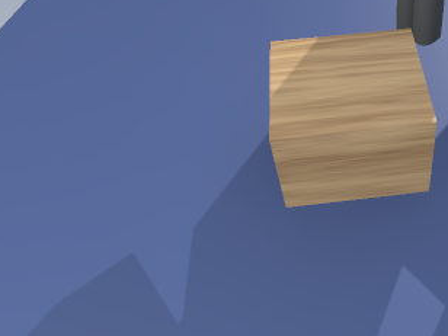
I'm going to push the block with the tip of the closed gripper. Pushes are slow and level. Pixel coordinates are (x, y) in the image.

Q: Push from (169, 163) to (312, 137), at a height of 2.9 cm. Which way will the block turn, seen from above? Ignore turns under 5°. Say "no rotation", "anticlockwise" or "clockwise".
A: anticlockwise
